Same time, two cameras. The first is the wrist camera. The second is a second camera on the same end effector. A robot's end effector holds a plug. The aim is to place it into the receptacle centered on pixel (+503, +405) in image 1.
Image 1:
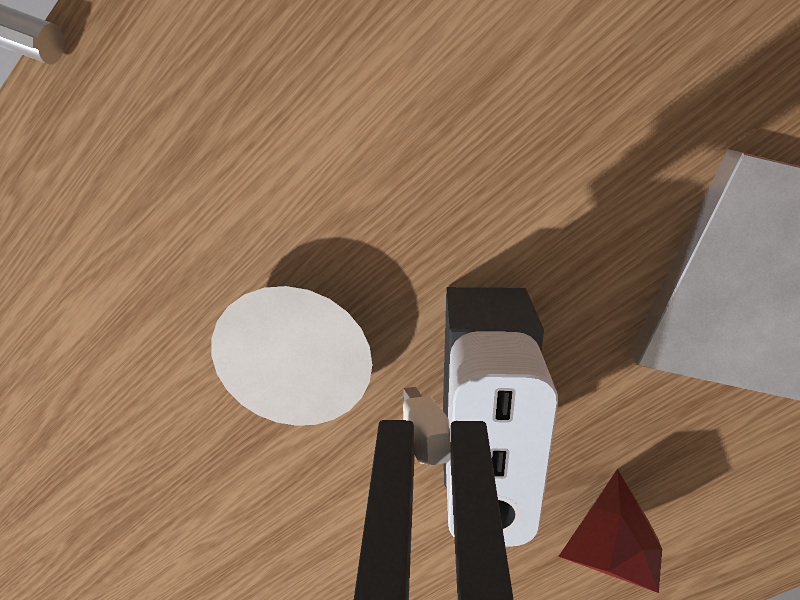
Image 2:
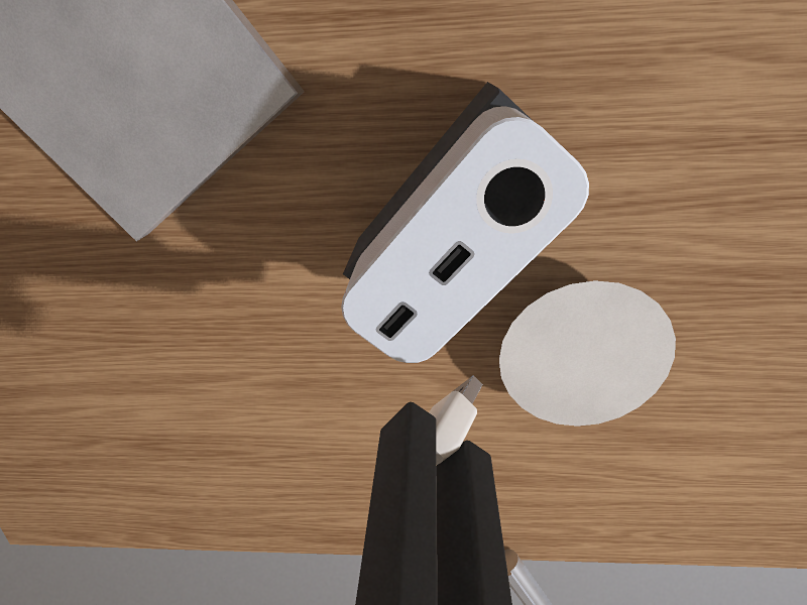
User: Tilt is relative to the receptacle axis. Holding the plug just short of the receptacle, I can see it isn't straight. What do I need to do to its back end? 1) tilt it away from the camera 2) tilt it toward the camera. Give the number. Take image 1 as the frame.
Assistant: 1
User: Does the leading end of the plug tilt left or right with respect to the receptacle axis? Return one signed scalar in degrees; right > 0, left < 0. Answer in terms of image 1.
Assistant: -17
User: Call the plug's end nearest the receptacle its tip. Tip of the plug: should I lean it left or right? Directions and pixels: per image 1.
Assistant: Right.
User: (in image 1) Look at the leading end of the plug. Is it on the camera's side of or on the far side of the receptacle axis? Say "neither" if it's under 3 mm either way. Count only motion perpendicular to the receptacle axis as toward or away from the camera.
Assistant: camera's side
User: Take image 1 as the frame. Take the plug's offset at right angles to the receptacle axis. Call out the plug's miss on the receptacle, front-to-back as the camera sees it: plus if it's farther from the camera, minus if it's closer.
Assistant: -5.9 mm
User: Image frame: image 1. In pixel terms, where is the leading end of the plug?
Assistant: [410, 403]
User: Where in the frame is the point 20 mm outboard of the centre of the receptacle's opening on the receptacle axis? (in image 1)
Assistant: [512, 444]
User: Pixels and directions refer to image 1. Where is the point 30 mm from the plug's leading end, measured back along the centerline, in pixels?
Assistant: [434, 441]
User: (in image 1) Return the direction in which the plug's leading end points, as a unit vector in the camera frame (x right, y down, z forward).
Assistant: [-0.21, -0.17, 0.96]
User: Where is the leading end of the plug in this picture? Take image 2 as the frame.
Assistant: [466, 388]
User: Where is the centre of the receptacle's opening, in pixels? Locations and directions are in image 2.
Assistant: [396, 321]
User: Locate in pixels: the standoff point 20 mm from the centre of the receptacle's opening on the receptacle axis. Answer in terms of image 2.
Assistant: [391, 354]
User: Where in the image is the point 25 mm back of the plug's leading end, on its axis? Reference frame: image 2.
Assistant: [439, 435]
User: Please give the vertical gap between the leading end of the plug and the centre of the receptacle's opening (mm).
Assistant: 3.5 mm
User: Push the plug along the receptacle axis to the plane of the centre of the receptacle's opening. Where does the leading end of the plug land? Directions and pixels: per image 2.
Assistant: [466, 382]
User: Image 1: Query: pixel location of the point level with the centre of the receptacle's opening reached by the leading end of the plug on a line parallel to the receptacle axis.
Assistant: [410, 397]
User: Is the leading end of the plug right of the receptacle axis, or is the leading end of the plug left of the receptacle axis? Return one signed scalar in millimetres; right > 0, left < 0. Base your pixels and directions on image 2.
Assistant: 23.8
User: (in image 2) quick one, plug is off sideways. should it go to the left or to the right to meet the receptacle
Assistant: to the left
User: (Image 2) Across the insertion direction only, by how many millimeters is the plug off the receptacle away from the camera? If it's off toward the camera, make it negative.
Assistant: +22.9 mm
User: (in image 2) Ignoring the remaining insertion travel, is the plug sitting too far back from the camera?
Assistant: Yes.
